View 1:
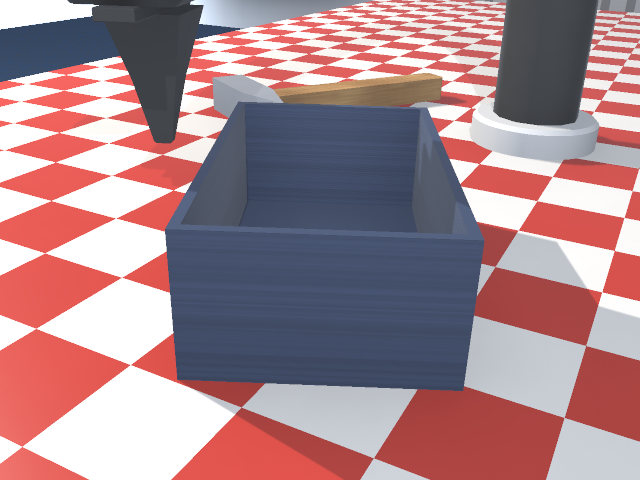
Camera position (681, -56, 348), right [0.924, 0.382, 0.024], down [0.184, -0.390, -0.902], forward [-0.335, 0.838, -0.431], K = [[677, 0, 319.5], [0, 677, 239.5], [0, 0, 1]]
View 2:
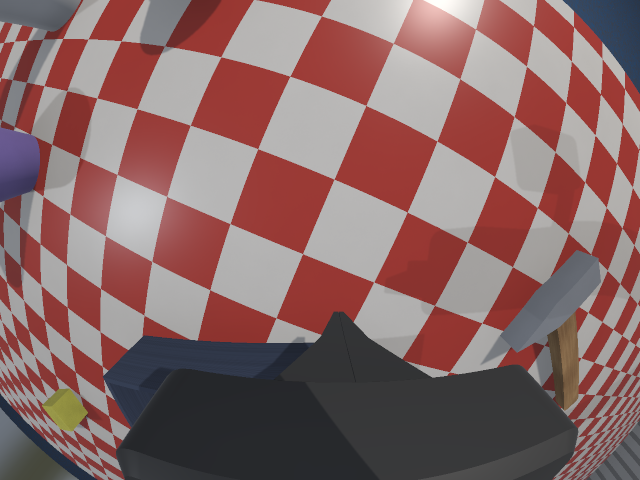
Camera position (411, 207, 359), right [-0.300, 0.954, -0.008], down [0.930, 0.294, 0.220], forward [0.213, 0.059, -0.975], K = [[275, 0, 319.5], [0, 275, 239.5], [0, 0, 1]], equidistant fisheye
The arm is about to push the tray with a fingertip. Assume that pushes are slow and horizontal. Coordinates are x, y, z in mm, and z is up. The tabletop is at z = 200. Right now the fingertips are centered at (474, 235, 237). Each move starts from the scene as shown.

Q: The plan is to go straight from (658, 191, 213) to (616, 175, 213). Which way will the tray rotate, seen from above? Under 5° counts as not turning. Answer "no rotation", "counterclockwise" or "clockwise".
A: clockwise

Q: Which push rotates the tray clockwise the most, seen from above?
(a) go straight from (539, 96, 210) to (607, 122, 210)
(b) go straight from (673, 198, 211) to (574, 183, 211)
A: (b)

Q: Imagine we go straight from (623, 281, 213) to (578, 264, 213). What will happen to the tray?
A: It slides, and turns counterclockwise by about 20° (seen from above).

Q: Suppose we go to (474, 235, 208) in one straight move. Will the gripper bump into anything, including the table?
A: No

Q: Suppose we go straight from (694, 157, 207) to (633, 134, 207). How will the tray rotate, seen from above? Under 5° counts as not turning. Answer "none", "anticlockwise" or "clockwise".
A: clockwise

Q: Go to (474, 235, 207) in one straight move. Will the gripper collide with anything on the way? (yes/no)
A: no

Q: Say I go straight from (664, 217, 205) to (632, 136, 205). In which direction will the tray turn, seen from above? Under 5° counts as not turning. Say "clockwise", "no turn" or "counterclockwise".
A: clockwise

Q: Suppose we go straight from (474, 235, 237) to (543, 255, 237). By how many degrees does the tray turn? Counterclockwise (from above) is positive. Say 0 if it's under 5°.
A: -18

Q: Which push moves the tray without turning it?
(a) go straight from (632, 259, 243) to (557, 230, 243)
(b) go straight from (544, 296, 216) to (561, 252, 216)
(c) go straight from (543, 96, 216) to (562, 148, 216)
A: (b)

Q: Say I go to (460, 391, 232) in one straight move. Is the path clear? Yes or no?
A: Yes
